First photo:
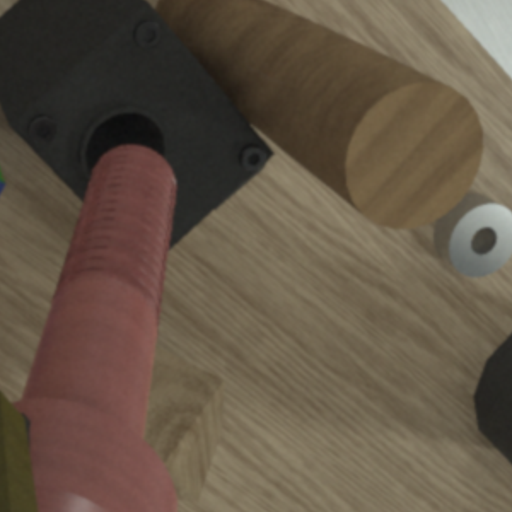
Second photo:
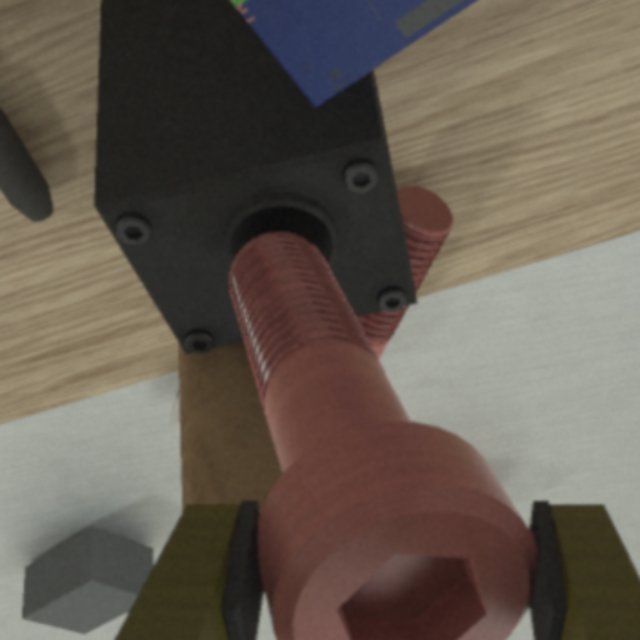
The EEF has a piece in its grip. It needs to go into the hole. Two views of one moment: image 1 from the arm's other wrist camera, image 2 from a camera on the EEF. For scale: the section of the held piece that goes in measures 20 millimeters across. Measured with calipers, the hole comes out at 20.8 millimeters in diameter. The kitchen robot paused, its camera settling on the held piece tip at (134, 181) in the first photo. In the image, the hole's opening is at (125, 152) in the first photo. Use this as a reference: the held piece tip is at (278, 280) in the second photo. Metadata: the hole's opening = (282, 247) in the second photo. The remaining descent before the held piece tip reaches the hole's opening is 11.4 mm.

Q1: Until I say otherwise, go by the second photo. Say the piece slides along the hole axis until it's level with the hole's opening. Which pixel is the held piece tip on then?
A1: (274, 238)

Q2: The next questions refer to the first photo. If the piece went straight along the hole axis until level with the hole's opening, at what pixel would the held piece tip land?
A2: (120, 161)

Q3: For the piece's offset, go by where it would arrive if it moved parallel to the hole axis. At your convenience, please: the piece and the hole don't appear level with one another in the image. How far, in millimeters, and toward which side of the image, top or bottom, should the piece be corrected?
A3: Toward the top, 2 mm

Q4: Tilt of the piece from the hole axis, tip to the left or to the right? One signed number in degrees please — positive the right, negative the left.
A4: 25

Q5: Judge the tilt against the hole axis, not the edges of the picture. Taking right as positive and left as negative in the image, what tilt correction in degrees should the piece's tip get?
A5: -25°

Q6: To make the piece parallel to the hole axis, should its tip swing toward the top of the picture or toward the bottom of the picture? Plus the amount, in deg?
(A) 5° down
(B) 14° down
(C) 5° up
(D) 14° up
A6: A

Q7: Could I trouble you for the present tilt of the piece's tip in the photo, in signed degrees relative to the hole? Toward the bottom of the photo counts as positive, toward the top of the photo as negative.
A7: -5°

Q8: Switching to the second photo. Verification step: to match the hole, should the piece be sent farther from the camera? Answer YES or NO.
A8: YES

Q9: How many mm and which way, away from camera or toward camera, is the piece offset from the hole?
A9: 2 mm toward the camera.
